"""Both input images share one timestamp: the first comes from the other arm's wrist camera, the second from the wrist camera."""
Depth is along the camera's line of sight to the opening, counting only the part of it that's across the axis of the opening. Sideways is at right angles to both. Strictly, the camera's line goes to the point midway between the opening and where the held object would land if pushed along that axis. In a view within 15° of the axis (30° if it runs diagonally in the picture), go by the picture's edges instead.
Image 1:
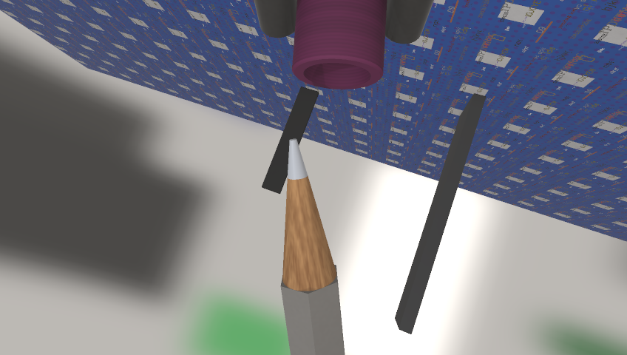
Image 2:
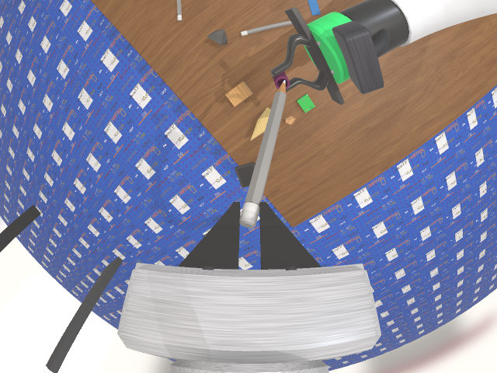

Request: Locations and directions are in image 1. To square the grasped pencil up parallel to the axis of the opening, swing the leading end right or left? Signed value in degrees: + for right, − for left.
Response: 10
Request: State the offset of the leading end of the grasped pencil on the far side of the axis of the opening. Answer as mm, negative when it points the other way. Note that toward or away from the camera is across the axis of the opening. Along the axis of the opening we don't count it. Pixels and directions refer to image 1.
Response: -3.7
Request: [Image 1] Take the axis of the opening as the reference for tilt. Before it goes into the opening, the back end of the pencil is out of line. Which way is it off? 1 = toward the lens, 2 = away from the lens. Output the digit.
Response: 2
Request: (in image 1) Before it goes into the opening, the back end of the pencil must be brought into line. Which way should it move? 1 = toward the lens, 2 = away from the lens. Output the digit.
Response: 1
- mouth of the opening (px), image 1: (337, 75)
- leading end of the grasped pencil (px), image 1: (293, 139)
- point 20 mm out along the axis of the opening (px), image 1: (329, 201)
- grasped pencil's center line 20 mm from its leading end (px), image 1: (307, 260)
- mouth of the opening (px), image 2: (282, 83)
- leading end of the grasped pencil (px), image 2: (284, 80)
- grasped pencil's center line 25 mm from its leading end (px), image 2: (280, 97)
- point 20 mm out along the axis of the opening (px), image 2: (285, 90)
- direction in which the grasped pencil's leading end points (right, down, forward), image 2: [0.25, -0.87, 0.42]
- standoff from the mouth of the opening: 11.4 mm
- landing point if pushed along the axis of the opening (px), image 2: (283, 76)
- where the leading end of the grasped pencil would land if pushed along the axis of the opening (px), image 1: (298, 64)
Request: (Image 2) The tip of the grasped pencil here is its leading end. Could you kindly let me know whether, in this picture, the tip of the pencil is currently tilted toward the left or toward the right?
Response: The tip is tilted toward the right.
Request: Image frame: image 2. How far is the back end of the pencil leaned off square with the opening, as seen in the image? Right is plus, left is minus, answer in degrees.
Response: -21°
